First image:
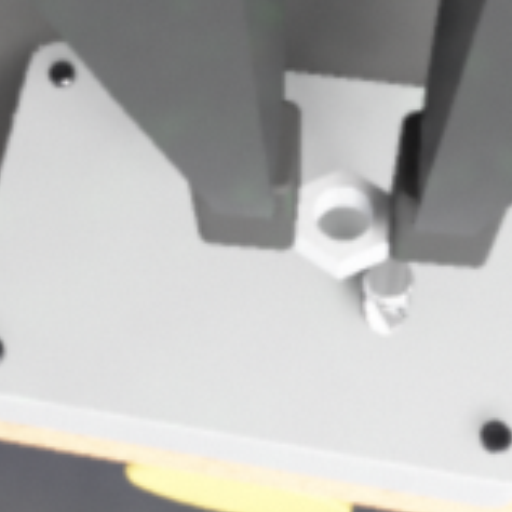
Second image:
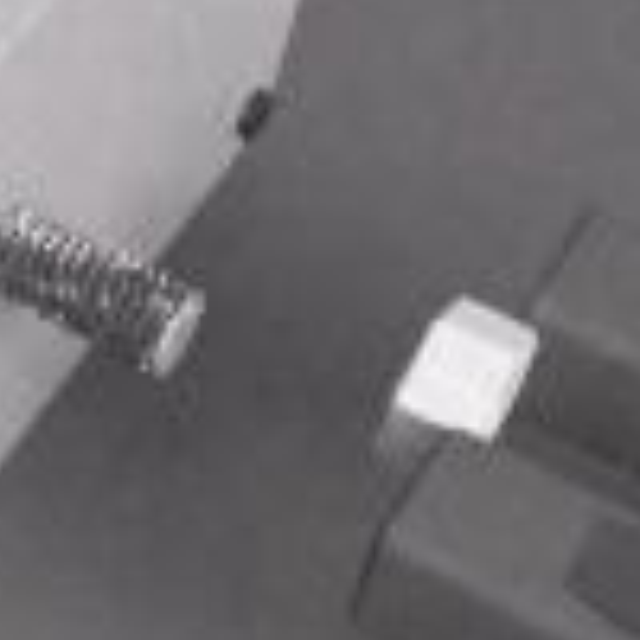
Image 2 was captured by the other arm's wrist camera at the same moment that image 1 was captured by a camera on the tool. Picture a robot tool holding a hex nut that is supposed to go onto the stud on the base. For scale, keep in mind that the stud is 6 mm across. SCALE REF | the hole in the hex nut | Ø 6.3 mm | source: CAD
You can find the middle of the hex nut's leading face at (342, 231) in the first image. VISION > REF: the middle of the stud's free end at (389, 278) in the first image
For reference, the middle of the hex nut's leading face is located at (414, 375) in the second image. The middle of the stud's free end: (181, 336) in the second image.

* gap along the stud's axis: 12.5 mm
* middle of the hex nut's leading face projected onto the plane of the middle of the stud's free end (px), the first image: (340, 269)
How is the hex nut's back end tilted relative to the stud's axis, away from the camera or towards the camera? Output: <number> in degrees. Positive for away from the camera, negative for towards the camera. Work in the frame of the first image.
0
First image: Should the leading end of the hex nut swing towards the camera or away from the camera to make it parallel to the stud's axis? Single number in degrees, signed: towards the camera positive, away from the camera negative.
0
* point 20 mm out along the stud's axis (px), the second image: (496, 495)
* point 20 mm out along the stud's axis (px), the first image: (399, 215)
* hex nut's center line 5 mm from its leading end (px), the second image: (494, 414)
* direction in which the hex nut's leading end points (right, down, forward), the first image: [0.11, 0.42, 0.90]
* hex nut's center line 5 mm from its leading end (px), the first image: (343, 214)
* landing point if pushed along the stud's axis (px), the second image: (223, 281)
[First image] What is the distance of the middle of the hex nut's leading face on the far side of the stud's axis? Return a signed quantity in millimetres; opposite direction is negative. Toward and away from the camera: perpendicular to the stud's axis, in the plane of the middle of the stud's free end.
0.4
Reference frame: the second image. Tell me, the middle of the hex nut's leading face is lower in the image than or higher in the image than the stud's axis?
higher
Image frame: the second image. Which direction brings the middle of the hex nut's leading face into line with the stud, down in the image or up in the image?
down
